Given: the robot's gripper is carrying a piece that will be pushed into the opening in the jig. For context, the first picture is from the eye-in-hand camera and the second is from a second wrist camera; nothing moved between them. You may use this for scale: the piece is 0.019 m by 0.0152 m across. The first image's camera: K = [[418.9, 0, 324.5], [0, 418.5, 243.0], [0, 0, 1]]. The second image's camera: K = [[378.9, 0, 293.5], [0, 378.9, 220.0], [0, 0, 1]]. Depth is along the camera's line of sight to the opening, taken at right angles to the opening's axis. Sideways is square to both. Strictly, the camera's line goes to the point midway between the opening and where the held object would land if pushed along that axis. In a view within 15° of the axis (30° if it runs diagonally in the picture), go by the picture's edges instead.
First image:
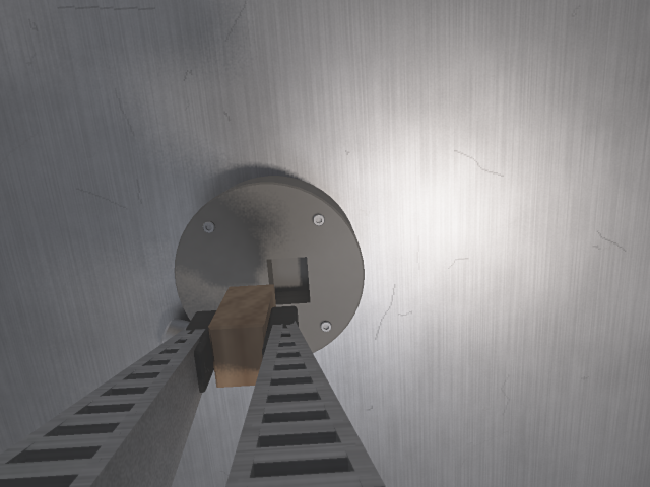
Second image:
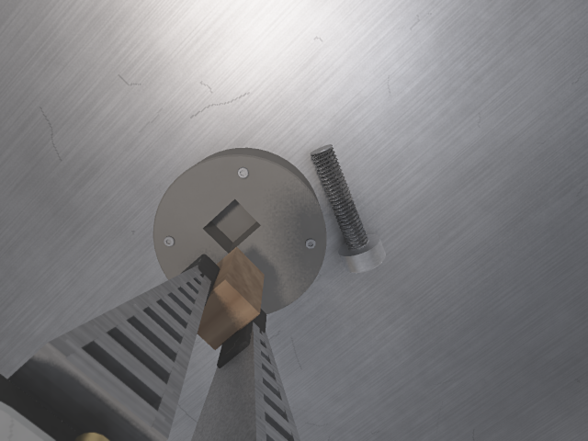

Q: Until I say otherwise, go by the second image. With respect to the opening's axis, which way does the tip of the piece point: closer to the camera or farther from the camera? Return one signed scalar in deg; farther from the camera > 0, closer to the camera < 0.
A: +1.3
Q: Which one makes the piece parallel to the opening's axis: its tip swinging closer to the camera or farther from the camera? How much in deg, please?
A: Closer, 1.3°
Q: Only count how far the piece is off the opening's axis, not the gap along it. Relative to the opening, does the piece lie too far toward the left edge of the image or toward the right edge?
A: It lies too far toward the right edge.
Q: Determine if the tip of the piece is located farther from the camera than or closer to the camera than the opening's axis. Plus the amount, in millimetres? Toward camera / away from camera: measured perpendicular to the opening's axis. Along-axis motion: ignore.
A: Farther, 6.2 mm
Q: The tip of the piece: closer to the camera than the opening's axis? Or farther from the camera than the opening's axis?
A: Farther
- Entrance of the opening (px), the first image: (288, 281)
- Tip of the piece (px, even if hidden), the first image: (254, 310)
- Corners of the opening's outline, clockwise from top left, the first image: (266, 259), (306, 256), (310, 302), (271, 305)
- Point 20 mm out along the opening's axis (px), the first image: (285, 299)
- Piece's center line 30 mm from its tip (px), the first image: (240, 356)
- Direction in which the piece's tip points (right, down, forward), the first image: [-0.03, -0.27, 0.96]
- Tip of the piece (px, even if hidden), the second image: (232, 275)
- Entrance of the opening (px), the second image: (231, 226)
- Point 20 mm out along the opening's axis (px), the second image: (225, 241)
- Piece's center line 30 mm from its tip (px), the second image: (219, 316)
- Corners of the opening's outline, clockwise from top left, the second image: (202, 228), (234, 198), (260, 225), (228, 253)
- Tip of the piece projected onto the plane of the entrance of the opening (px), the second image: (242, 244)
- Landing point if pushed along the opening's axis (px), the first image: (266, 277)
